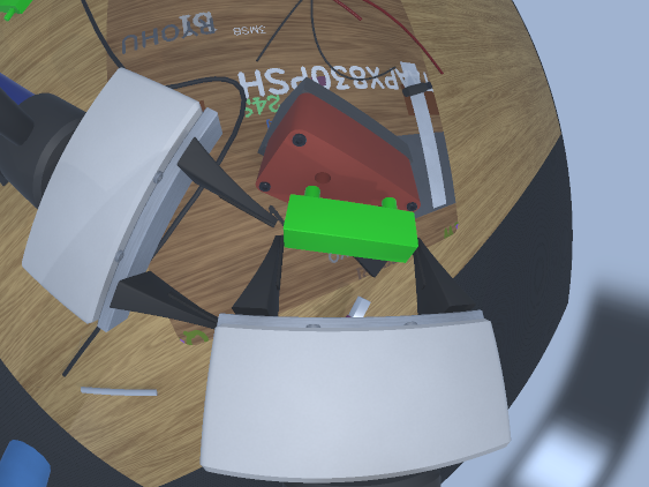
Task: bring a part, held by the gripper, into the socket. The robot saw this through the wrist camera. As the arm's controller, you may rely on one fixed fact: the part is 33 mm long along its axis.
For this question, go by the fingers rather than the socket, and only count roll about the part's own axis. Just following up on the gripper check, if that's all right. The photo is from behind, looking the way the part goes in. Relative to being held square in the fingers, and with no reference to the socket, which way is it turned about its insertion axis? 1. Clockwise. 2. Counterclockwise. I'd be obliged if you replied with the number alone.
1
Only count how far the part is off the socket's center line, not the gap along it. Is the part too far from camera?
No
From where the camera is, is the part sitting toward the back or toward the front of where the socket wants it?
front
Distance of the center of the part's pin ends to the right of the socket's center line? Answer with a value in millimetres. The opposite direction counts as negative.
-1.4
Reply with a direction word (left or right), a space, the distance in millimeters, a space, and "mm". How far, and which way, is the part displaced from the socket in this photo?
left 1.4 mm
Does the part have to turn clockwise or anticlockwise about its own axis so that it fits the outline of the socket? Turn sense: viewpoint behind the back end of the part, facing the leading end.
clockwise
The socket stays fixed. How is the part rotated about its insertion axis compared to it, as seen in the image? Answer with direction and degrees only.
counterclockwise 28 degrees
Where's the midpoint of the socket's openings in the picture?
(354, 194)
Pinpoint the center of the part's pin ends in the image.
(351, 195)
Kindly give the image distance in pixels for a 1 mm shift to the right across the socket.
1.8
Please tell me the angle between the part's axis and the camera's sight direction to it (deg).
47
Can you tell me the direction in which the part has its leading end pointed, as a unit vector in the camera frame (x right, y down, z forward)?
[0.11, -0.85, 0.52]
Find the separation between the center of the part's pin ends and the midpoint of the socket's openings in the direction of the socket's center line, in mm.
2.1
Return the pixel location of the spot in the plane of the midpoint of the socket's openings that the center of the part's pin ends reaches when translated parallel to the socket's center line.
(351, 192)
